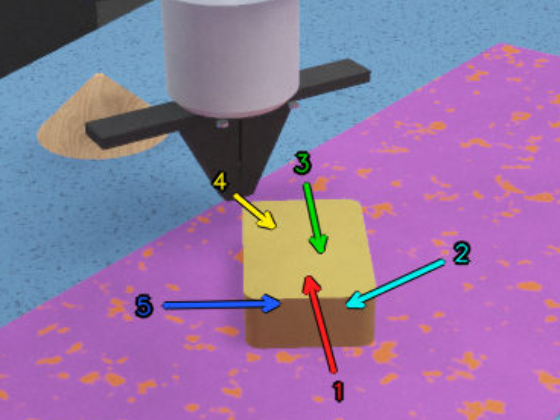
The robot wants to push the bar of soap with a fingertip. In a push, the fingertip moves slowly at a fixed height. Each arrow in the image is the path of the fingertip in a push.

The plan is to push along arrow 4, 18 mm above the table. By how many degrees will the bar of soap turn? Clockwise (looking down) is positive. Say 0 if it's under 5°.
0
